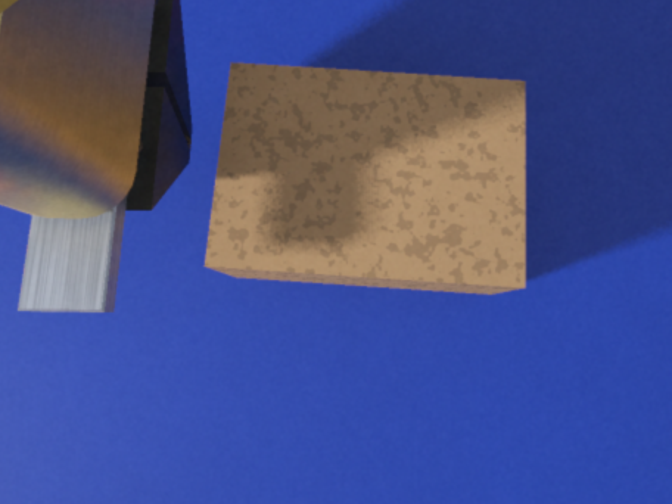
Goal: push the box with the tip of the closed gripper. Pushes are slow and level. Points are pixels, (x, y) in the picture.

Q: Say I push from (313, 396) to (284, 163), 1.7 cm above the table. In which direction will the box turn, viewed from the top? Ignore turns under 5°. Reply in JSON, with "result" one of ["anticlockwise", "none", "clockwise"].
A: {"result": "clockwise"}
